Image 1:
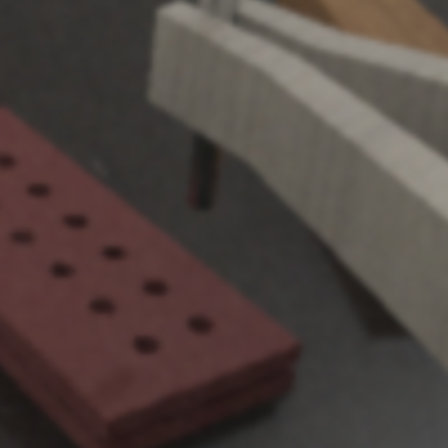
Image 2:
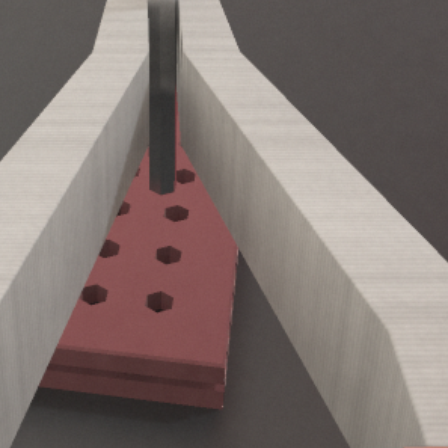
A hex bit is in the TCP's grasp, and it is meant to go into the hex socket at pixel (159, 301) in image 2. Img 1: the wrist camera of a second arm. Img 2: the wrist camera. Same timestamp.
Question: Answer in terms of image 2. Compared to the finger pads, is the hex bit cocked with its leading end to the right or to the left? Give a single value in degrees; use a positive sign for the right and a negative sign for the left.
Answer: +1
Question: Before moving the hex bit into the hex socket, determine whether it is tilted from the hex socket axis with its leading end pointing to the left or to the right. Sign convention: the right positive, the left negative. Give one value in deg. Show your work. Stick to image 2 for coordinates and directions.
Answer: Leading end at [162, 187]
30 mm back along its center line: [162, 5]
If it were straight, that would be at [164, 6]
The difference has a component of 2.5 px to the left
At about 7.48 px/mm, that's 2.5 / 7.48 = 0.3 mm
Its top leans asin(0.3 / 30) = 1° that way, so its leading end points to the right
Answer: +1
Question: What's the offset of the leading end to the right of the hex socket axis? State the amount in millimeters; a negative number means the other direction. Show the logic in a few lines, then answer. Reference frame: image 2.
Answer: Leading end at [162, 187], hex socket at [159, 301]
Gap along the axis ≈ 19.0 mm
Pushed straight in, it lands at [162, 284]
Its miss has a component of 2.6 px to the right
Scale that way ≈ 6.39 px/mm
Offset = 2.6 / 6.39 = 0.4 mm
Answer: +0.4
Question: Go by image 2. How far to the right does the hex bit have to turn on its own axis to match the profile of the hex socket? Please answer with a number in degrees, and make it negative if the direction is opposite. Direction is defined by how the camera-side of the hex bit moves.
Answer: +1
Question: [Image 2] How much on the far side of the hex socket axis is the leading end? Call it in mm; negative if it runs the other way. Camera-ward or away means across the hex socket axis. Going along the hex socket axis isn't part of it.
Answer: +3.8
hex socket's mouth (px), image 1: [200, 324]
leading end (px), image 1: [200, 205]
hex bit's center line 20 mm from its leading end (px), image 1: [215, 83]
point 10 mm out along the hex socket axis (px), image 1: [209, 269]
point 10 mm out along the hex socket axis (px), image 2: [159, 251]
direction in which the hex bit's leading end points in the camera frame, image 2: [0.02, 0.88, 0.48]
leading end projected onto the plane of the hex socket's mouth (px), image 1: [184, 311]
